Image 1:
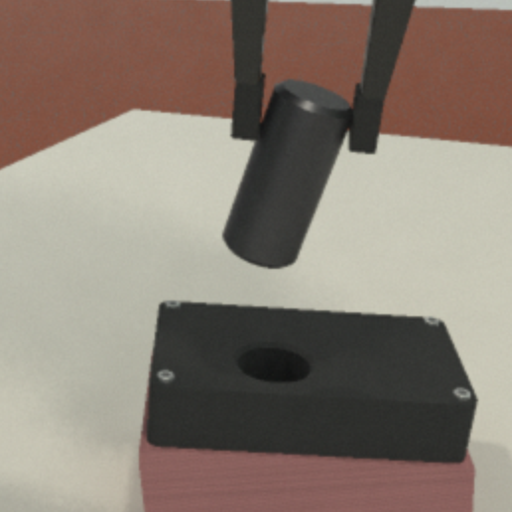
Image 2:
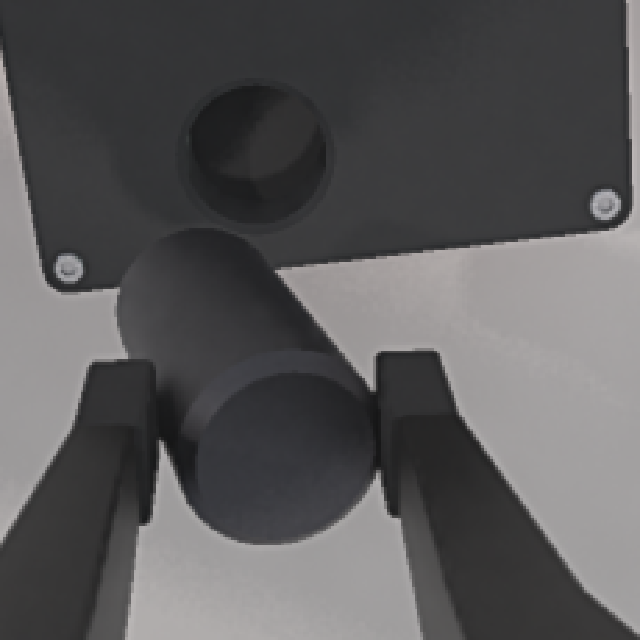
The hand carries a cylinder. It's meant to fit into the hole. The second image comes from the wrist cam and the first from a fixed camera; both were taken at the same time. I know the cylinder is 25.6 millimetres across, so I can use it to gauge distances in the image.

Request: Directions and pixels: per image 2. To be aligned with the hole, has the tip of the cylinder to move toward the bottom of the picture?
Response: no
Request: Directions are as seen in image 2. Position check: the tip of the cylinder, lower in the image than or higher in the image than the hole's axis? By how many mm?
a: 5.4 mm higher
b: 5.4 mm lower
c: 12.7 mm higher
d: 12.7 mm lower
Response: d
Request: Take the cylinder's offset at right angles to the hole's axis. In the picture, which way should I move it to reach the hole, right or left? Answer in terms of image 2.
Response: right
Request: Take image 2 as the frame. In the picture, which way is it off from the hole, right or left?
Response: left
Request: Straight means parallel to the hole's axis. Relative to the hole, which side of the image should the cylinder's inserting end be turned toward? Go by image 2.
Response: Right
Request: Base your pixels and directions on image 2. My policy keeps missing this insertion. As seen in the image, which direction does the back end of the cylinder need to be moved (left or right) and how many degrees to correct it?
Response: Left, 14 degrees
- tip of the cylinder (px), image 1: (257, 251)
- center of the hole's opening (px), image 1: (274, 361)
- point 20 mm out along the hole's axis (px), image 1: (279, 311)
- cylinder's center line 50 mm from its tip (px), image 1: (310, 110)
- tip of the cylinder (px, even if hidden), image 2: (196, 303)
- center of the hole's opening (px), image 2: (255, 158)
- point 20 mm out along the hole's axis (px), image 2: (254, 182)
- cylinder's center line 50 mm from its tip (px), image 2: (275, 439)
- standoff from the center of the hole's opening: 47.1 mm
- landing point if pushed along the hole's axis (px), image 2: (208, 224)
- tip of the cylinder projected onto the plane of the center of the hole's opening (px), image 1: (245, 376)
